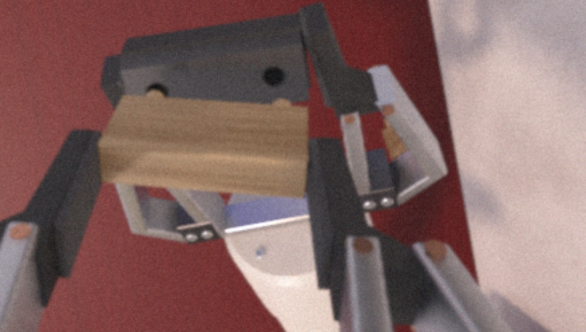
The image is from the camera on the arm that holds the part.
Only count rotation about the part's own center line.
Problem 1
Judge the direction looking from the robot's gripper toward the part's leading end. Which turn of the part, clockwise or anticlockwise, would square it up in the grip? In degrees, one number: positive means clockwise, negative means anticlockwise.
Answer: 0.0
